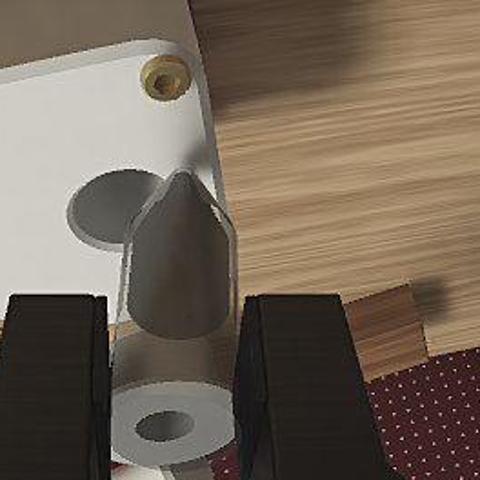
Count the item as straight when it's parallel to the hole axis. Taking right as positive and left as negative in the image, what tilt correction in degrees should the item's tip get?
-8.5°
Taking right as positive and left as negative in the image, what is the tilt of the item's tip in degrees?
8.5°
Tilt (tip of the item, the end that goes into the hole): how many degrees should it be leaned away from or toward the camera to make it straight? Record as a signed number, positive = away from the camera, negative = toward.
-5.8°
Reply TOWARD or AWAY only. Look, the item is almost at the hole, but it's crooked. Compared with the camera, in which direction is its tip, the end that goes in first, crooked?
AWAY
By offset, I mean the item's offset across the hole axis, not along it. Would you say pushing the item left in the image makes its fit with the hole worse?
No
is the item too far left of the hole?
no
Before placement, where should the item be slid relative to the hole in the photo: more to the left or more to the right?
It should be slid more to the left.
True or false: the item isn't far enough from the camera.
True
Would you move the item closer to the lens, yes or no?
No
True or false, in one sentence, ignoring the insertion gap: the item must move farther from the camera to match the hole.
True, it must move farther from the camera.
